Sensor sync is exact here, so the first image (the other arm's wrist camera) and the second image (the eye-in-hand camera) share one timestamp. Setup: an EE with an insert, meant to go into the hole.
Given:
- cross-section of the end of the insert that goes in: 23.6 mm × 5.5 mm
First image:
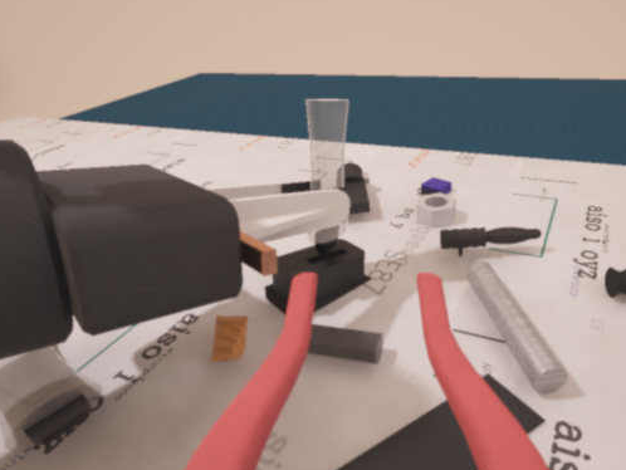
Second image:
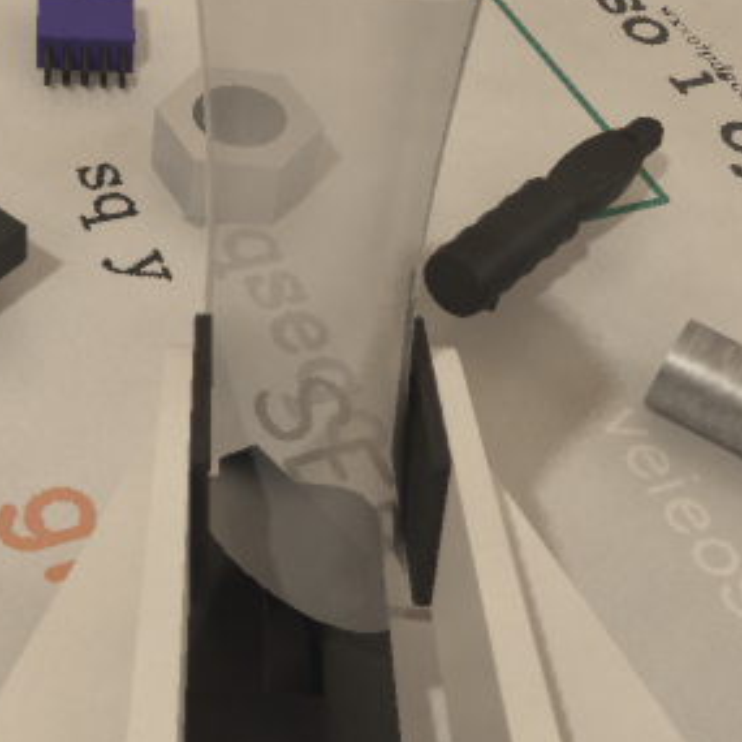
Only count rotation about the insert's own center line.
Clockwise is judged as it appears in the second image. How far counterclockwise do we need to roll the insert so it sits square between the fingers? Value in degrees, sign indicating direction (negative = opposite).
-32
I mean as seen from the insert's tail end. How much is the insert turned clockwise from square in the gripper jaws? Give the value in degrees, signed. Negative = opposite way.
-32
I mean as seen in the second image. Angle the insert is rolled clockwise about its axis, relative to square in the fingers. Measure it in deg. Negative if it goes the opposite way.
-32
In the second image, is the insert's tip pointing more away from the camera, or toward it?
away
